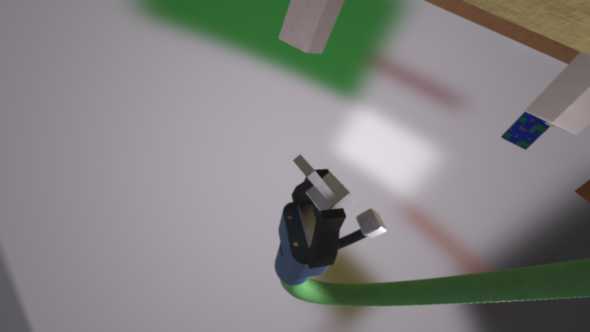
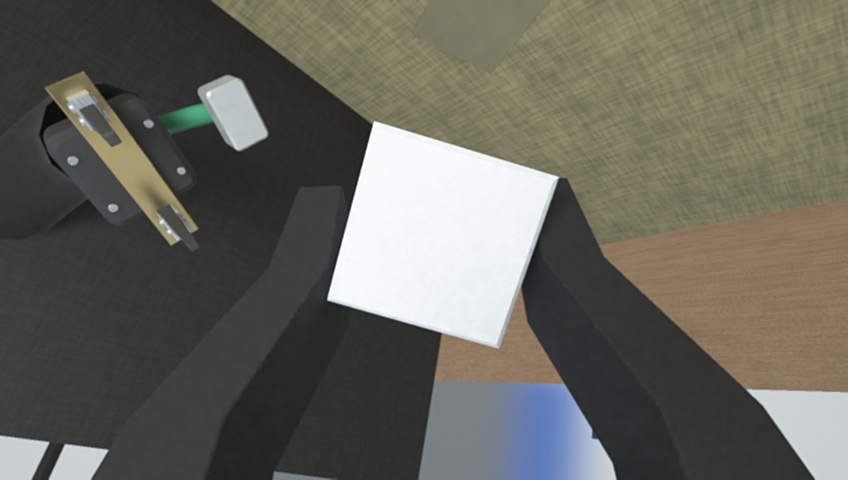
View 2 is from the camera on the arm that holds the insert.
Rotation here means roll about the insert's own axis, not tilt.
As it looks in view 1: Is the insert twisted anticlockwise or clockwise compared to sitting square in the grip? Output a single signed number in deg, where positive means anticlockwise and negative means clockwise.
18
